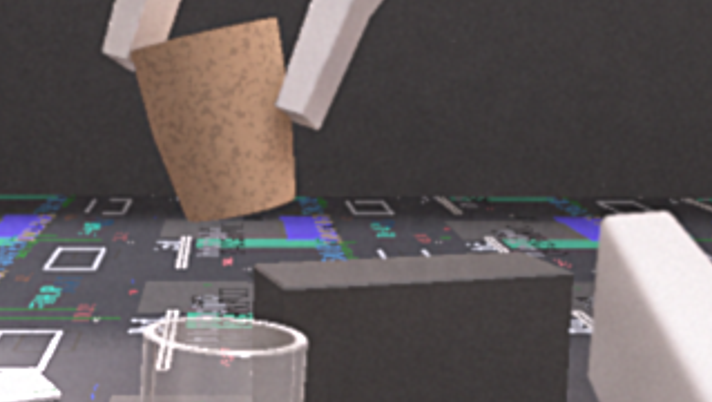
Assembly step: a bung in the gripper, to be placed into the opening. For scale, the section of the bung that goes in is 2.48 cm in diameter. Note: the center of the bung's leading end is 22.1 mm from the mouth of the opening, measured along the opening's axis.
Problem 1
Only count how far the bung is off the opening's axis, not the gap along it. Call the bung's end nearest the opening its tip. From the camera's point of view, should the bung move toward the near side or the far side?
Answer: Toward the near side.
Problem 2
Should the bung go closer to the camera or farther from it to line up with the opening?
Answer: Closer
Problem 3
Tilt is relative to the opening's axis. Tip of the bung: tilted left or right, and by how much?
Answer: Right by 16°
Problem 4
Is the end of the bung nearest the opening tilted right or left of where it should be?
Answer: right
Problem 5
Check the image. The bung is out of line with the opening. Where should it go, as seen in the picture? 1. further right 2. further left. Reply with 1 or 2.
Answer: 2
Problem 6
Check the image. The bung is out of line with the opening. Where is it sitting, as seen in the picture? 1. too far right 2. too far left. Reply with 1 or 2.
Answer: 1
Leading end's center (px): x=241, y=208
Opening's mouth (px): x=225, y=334
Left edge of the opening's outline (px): x=153, y=329
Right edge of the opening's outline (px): x=297, y=338
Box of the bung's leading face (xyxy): [188, 195, 294, 221]
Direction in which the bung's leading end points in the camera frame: [0.21, 0.97, 0.12]
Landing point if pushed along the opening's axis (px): x=233, y=328
